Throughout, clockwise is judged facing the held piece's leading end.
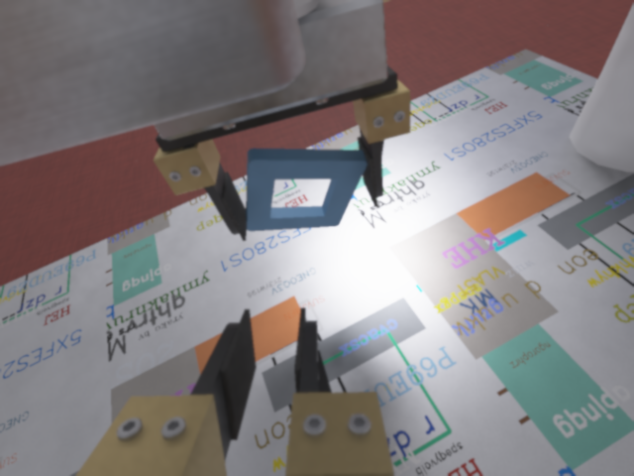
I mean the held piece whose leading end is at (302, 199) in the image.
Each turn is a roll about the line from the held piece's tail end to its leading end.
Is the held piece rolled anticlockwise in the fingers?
No
